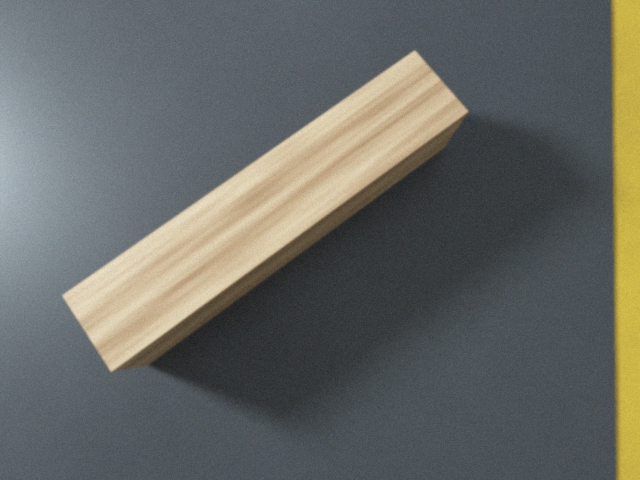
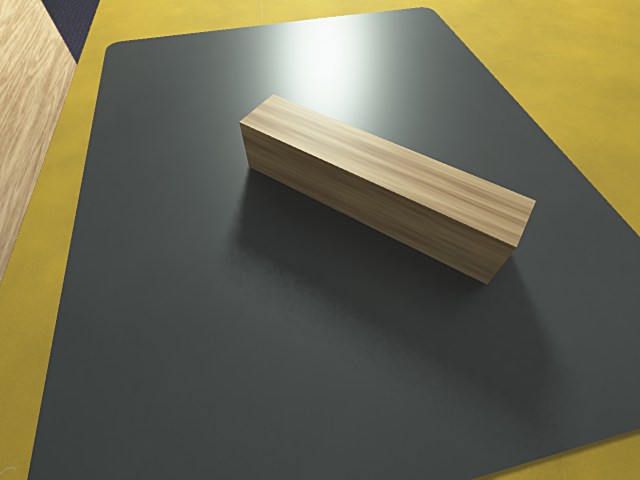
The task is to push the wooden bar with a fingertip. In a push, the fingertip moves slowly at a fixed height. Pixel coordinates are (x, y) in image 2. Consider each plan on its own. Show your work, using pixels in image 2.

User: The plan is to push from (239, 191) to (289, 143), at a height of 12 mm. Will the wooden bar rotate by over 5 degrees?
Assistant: Center of mass: (370, 181)
Looking along the push, its line passes 56 mm left of the center of mass.
Pushing on the left turns it clockwise.
Answer: Yes

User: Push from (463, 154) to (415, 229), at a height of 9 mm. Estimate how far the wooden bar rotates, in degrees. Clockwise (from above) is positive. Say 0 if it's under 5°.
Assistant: Center of mass: (370, 181)
Looking along the push, its line passes 32 mm left of the center of mass.
Pushing on the left turns it clockwise.
Answer: 29

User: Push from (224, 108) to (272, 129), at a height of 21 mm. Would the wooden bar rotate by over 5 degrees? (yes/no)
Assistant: Center of mass: (370, 181)
The line of the push goes through the center of mass.
That leaves almost no lever to turn it.
Answer: no

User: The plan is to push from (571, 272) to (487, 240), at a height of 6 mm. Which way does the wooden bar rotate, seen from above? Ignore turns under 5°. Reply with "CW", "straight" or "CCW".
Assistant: Center of mass: (370, 181)
Looking along the push, its line passes 1 mm left of the center of mass.
That leaves almost no lever to turn it.
Answer: straight

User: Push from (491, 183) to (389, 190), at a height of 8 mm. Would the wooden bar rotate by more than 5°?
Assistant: Center of mass: (370, 181)
The line of the push goes through the center of mass.
The fingertip meets that side 52° from head-on, so it slides along it, and the force ends up left of the center of mass.
That turns it clockwise.
Answer: Yes
